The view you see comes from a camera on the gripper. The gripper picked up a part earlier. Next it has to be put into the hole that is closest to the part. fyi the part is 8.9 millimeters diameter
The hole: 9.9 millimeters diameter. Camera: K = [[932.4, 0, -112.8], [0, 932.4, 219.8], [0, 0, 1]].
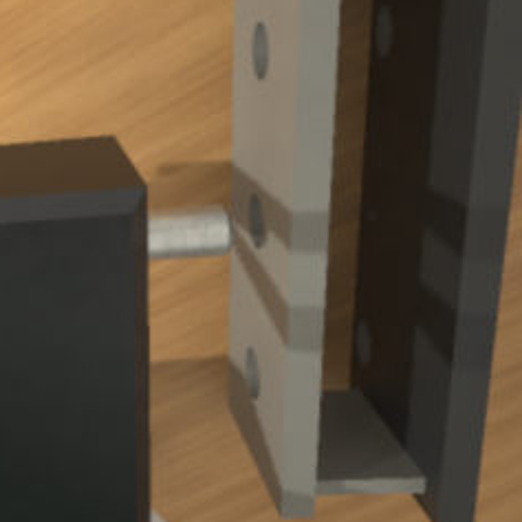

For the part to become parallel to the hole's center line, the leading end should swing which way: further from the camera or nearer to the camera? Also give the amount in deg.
Nearer, 2°
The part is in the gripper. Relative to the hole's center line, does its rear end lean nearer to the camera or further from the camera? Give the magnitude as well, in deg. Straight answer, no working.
Nearer, 2°
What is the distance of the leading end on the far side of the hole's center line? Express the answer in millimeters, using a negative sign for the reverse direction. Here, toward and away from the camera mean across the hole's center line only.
-8.0
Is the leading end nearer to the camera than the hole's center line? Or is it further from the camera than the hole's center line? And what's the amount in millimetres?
Nearer, 8.0 mm
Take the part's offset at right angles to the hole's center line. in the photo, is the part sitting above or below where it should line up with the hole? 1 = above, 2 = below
2
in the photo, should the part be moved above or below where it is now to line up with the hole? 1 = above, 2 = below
1
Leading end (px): (227, 229)
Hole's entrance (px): (256, 221)
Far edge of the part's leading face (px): (221, 230)
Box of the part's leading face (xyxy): [221, 209, 233, 250]
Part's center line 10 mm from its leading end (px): (167, 234)
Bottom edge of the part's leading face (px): (228, 250)
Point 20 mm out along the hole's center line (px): (140, 228)
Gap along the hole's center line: 6.8 mm
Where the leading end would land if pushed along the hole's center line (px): (269, 227)
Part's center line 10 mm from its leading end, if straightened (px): (166, 233)
